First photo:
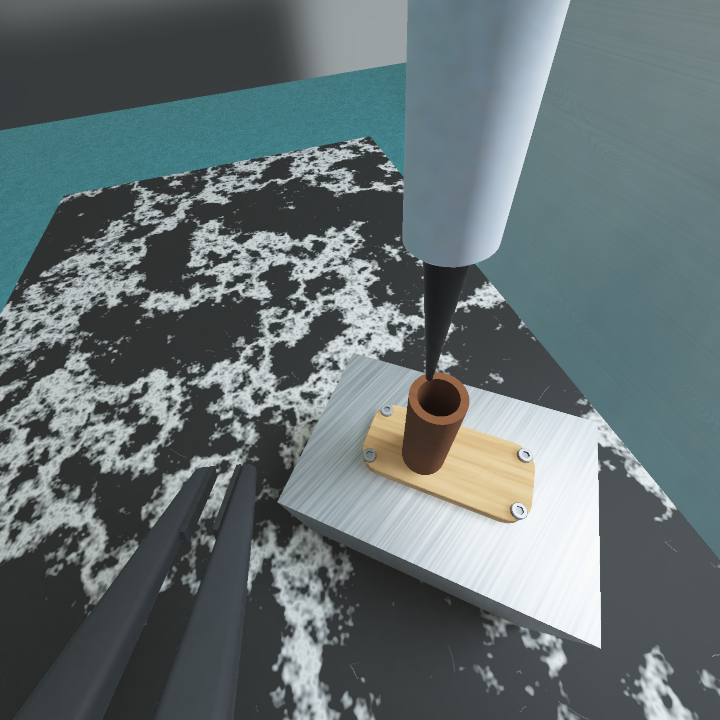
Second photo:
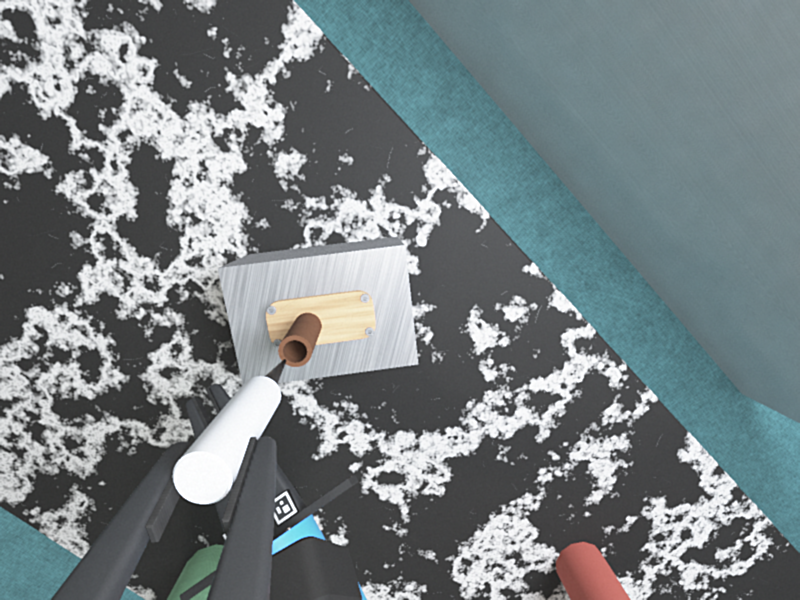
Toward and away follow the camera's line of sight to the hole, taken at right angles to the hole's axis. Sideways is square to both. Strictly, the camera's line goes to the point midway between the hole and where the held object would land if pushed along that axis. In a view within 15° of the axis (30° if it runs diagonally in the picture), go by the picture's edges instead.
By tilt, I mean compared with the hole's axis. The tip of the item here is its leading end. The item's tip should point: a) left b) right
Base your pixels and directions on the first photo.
a
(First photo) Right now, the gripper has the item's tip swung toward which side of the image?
Right
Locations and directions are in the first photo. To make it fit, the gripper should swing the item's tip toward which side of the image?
Left
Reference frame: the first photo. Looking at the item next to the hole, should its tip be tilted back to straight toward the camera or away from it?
Its tip should be tilted back away from the camera.
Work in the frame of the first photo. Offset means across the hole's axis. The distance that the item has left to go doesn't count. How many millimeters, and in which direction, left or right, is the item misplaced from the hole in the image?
4 mm, left
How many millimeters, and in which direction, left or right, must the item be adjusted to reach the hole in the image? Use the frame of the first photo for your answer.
4 mm, right
